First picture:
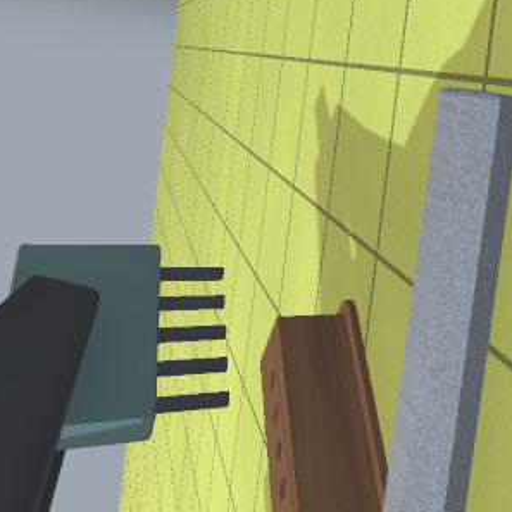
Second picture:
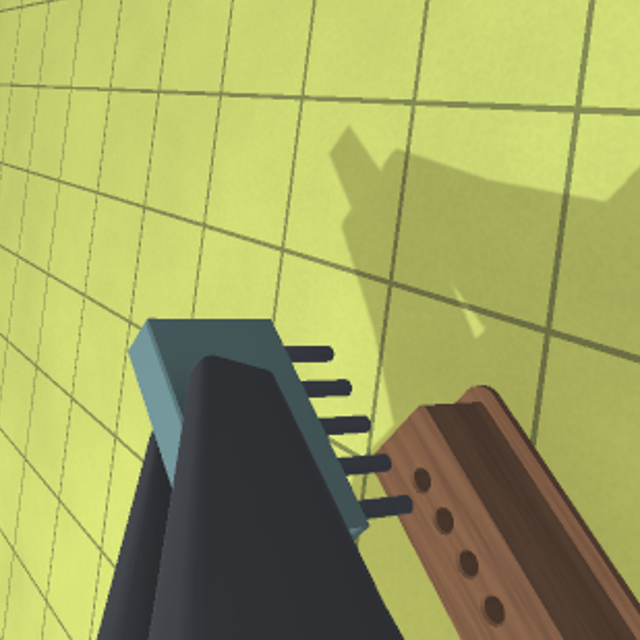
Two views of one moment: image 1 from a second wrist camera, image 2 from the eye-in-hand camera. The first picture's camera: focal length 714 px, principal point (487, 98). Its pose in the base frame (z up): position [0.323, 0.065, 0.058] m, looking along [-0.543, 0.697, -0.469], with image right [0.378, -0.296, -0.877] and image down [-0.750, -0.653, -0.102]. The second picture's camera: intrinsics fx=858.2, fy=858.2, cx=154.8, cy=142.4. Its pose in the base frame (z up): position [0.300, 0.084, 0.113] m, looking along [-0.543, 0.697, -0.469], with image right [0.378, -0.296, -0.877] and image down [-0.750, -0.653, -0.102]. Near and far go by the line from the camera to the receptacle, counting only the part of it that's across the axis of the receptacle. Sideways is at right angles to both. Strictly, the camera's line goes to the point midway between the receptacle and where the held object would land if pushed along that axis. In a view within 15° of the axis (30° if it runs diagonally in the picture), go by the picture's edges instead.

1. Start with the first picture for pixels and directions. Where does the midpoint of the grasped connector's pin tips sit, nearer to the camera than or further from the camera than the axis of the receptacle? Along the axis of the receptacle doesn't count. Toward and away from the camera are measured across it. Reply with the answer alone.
Further
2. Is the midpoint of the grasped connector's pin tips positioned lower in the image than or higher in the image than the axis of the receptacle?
Higher
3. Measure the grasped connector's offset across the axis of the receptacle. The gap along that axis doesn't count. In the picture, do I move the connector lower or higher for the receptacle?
Move it lower in the picture.
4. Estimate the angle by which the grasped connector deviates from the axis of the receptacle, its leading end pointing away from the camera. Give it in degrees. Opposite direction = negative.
0
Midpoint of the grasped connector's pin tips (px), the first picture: (225, 332)
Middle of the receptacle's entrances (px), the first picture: (278, 447)
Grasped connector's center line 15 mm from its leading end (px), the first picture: (108, 337)
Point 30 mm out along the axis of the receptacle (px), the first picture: (14, 480)
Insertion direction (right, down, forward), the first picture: [0.88, 0.10, 0.47]
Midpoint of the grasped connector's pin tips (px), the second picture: (365, 423)
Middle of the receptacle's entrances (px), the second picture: (466, 562)
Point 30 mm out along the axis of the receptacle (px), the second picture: (245, 602)
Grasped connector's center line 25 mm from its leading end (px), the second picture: (186, 435)
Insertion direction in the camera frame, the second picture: [0.88, 0.10, 0.47]
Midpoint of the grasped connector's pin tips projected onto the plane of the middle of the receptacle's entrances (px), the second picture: (406, 421)
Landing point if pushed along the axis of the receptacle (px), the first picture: (272, 329)
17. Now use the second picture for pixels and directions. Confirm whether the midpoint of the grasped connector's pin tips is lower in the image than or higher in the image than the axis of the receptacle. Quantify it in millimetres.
Higher, 16 mm
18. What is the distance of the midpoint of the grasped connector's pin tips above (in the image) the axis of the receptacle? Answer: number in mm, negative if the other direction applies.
16
